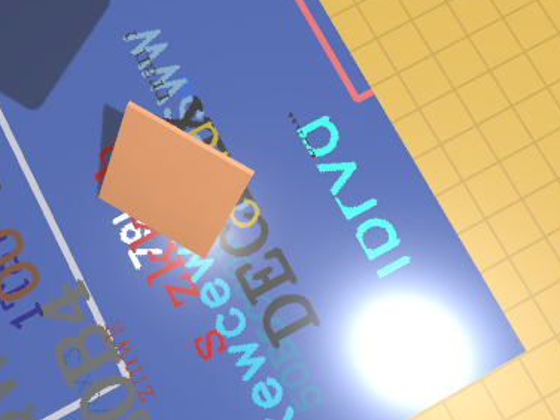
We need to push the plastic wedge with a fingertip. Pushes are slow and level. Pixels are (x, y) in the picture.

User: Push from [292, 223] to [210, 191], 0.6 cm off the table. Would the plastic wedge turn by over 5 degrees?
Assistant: No
